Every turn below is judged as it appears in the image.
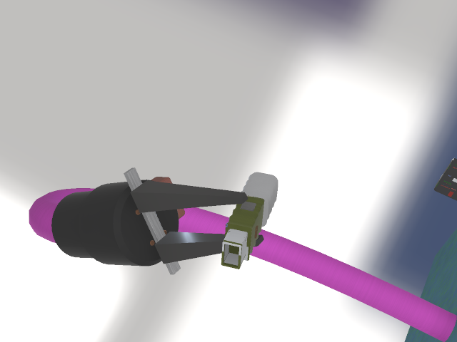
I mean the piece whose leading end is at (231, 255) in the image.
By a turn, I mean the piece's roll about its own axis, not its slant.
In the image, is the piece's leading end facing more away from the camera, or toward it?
toward

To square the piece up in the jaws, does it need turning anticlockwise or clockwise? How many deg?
anticlockwise, 26°

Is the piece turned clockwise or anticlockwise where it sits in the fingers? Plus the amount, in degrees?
clockwise, 26°
